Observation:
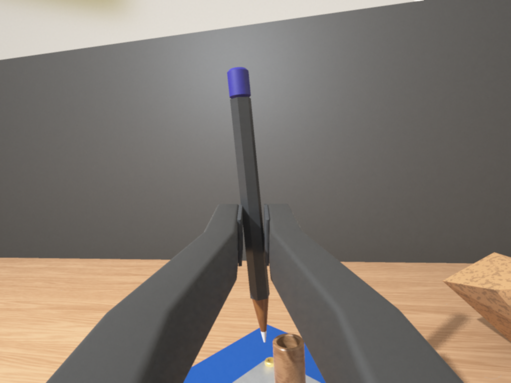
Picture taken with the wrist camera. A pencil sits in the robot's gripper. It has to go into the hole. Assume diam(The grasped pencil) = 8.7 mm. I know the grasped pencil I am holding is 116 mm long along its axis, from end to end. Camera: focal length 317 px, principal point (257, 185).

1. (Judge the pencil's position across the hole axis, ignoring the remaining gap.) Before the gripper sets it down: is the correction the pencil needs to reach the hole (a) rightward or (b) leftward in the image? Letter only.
a
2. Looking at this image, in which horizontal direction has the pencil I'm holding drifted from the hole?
To the left.
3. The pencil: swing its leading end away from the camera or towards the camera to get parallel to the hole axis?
Towards
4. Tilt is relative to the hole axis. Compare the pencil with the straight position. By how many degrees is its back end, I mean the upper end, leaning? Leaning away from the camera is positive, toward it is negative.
-2°
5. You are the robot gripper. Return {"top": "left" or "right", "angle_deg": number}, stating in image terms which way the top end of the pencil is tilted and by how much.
{"top": "left", "angle_deg": 3}
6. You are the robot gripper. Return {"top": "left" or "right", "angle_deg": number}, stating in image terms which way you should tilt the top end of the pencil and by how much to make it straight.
{"top": "right", "angle_deg": 3}
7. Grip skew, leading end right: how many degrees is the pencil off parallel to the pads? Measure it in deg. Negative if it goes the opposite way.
5
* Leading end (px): (264, 341)
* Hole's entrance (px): (288, 341)
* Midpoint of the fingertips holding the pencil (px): (253, 225)
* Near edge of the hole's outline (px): (289, 347)
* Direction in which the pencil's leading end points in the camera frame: [0.10, 0.99, 0.09]
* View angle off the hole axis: 60°
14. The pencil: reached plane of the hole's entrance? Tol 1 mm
Yes
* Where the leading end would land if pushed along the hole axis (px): (264, 342)
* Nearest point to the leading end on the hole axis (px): (288, 340)
